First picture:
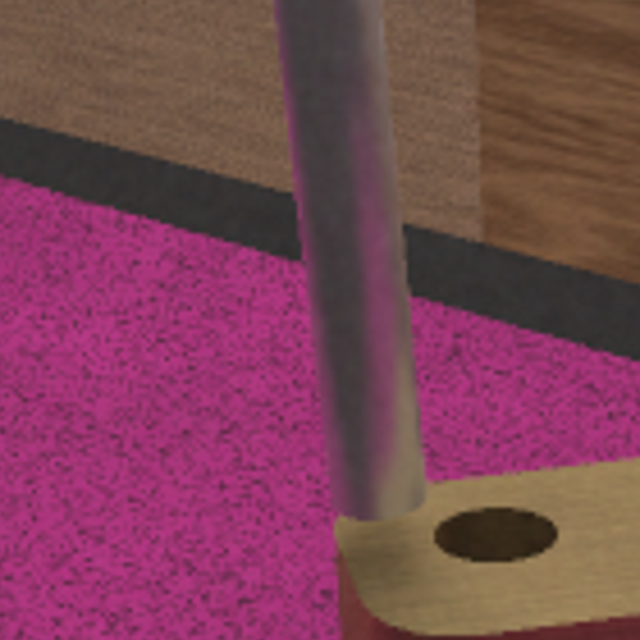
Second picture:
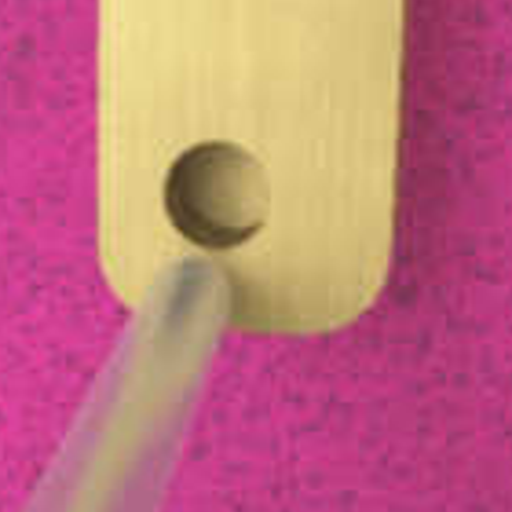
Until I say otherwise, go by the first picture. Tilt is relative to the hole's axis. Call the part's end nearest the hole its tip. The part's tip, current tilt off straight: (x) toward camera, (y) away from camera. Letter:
y

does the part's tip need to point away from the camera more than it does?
no

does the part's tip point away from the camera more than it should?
yes

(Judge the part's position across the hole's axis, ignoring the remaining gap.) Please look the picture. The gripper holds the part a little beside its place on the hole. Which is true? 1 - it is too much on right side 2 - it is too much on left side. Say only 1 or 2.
2

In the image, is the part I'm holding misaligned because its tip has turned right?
Yes

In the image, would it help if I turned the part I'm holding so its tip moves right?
No
